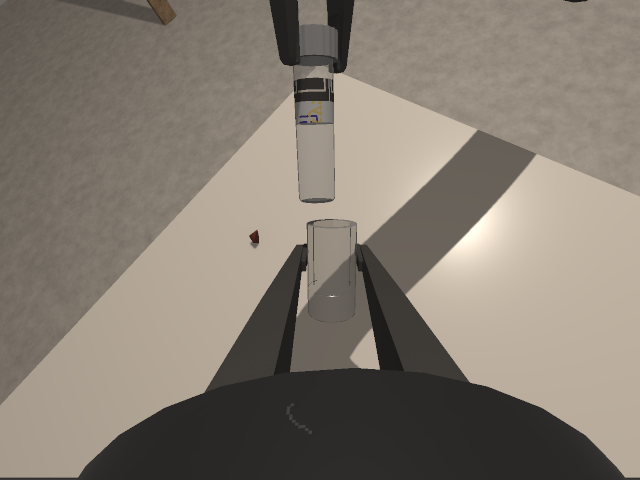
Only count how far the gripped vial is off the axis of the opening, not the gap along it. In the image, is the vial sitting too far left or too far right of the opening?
Left
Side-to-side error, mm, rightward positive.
-5.7 mm
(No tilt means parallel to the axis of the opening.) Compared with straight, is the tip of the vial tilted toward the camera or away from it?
The tip is tilted 3° away from the camera.
